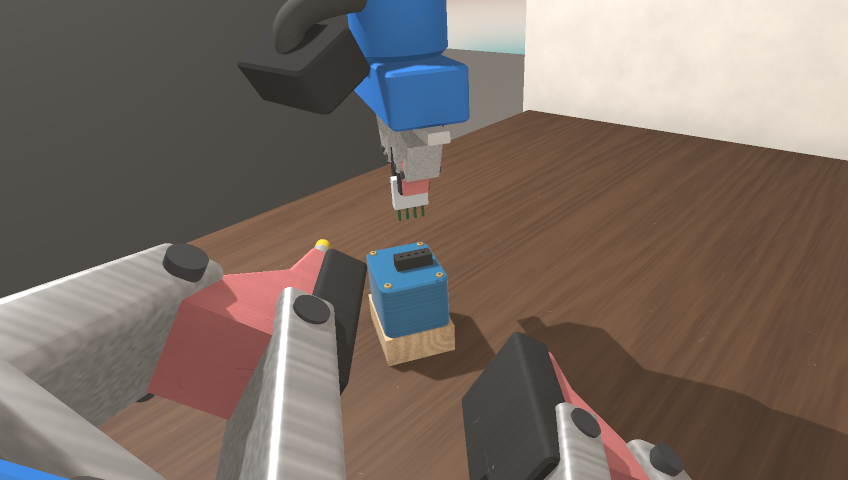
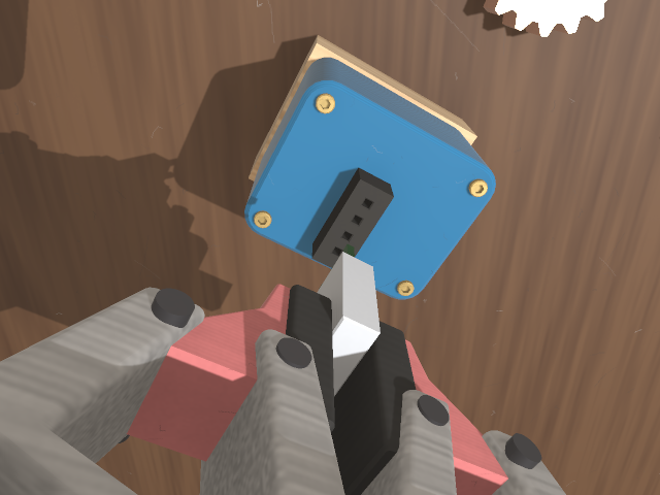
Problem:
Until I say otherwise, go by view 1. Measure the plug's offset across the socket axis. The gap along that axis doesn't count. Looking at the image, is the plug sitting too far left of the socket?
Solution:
No

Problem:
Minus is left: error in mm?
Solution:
1 mm

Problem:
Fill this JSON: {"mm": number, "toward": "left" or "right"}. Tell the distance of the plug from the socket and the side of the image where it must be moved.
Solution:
{"mm": 1, "toward": "left"}

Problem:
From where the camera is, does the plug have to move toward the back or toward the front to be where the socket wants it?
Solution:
back

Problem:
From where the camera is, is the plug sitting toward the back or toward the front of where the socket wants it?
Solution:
front

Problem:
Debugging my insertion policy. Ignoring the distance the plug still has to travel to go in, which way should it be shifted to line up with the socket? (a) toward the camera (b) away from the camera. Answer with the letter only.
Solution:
b
